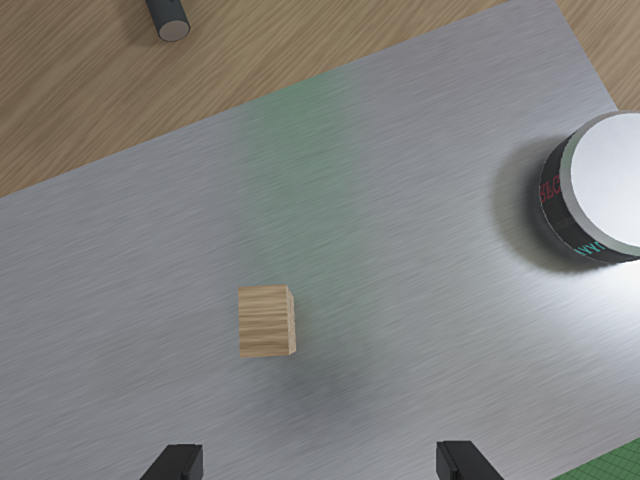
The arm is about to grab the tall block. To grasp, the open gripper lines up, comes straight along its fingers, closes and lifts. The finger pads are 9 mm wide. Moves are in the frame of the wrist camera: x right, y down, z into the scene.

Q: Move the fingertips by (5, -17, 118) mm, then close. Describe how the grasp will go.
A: A finger hits the tall block on the way in.
